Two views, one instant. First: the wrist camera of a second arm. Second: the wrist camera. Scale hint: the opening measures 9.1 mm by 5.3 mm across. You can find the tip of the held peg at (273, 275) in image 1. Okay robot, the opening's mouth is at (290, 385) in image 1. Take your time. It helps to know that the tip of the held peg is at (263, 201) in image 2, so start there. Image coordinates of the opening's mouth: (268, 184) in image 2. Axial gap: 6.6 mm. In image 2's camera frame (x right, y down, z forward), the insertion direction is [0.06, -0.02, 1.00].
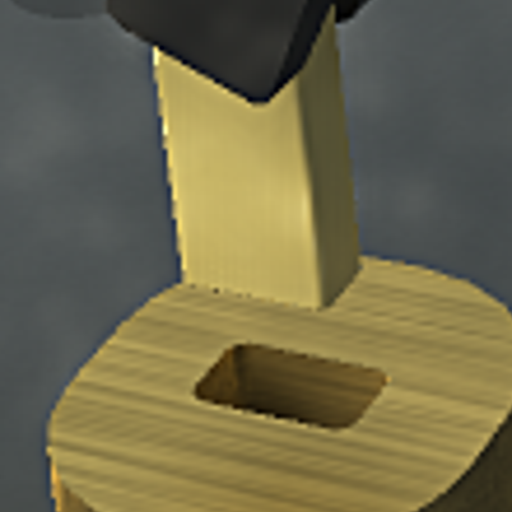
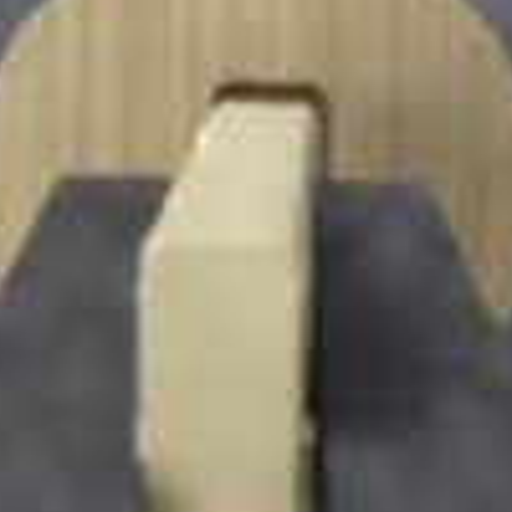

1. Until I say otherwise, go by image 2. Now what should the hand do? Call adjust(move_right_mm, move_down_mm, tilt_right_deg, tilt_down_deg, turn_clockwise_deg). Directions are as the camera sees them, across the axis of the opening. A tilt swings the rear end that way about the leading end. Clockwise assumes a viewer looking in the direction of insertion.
adjust(0.0, 0.2, 0, 0, 0)
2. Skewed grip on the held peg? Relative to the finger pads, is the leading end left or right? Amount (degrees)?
2.2 deg right
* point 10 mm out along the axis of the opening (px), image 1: (270, 218)
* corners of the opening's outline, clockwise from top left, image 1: (234, 339), (395, 373), (348, 433), (185, 398)
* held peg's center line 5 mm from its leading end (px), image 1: (262, 190)
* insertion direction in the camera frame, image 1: [0.08, 0.85, 0.52]
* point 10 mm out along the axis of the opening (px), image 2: (260, 220)
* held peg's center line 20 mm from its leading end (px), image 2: (242, 292)
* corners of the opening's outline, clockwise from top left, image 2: (209, 79), (330, 82), (326, 290), (205, 286)
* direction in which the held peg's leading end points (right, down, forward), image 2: [0.06, -0.02, 1.00]
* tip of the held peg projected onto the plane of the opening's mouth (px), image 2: (268, 179)
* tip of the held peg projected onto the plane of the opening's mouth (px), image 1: (286, 384)
